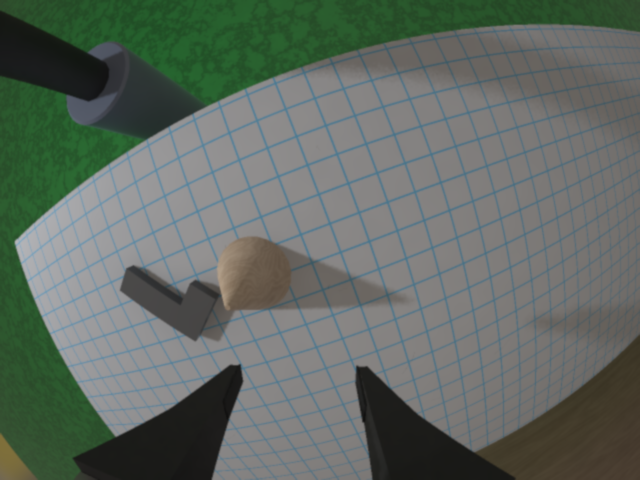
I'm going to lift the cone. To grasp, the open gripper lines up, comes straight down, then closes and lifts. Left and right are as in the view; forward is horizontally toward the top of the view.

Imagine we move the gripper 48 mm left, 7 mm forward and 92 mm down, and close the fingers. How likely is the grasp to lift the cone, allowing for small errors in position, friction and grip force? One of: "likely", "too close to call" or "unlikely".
likely

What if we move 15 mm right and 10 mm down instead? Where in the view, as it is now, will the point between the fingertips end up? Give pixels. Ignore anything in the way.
(332, 363)

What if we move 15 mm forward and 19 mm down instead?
(299, 327)

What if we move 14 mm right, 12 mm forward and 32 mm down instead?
(328, 321)

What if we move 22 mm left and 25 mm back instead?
(254, 412)

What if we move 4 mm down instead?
(298, 370)

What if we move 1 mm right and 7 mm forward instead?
(298, 362)

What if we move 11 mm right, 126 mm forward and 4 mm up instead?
(323, 69)

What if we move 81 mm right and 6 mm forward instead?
(469, 354)
